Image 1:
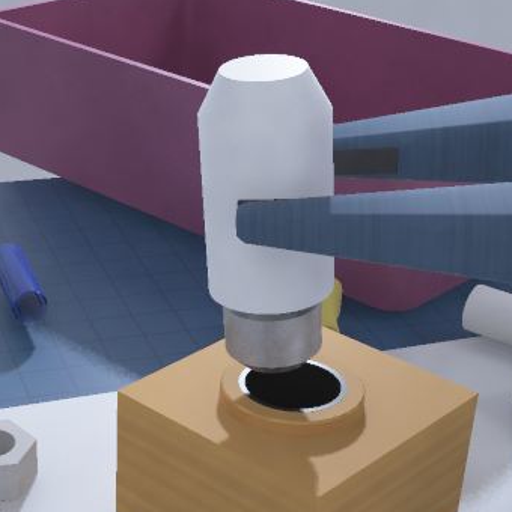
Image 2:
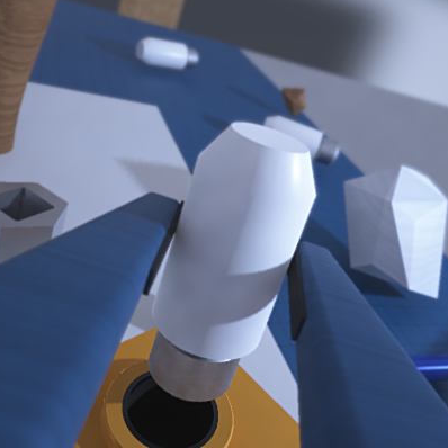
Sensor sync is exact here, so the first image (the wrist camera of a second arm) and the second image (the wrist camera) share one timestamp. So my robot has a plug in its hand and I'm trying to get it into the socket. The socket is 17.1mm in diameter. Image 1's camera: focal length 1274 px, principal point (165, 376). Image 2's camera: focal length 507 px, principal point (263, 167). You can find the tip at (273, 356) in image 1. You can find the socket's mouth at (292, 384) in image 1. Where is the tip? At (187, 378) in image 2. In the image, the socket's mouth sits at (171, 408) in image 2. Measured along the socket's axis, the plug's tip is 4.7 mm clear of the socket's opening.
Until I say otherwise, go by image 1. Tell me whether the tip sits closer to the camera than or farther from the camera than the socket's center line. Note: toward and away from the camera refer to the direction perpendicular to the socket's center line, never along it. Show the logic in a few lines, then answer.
Image 1: tip at (273, 356), socket at (292, 384)
Image 2: tip at (187, 378), socket at (171, 408)
Let g be the gap along the axis, d the offset away from image 1's camera, and s the offset to the right in image 1
s ≈ -3.7 mm
In image 1 it looks 4.6 mm out along the axis: 0.87 g + 0.5 d = 4.6
In image 2 it looks 0.8 mm across the axis (right is positive): 1.0 d + 0.08 s = 0.8
Solving: g = 4.7 mm, d = 1.1 mm
So: farther
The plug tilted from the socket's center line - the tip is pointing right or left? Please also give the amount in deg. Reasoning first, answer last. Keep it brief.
Tip at (273, 356)
50 mm back along its center line: (263, 78)
If it were straight, that would be at (296, 77)
The difference has a component of 32.8 px left
At about 6.4 px/mm, that's 32.8 / 6.4 = 5.1 mm
Its top leans asin(5.1 / 50) = 6° that way, so its tip points right
So: right, 6°
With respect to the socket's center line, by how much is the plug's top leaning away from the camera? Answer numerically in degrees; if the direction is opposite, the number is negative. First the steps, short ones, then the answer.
Tip at (273, 356)
50 mm back along its center line: (263, 78)
If it were straight, that would be at (296, 77)
The difference has a component of 1.9 px closer to the camera
At about 1.87 px/mm, that's 1.9 / 1.87 = 1.0 mm
Its top leans asin(1.0 / 50) = 1° that way, so its tip points farther from the camera
So: -1
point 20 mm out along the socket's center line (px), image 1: (302, 282)
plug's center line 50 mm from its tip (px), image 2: (267, 146)
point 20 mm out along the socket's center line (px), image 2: (200, 331)
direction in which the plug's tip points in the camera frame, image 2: [-0.31, 0.91, 0.28]
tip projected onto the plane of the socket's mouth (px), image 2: (180, 394)
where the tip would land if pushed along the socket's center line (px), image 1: (272, 379)
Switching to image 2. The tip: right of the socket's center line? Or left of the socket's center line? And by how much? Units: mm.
right, 0.8 mm
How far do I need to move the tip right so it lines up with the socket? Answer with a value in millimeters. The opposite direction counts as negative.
-0.8
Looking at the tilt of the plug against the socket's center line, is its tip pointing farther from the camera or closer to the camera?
closer
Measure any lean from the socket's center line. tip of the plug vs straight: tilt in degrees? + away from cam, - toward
-6°
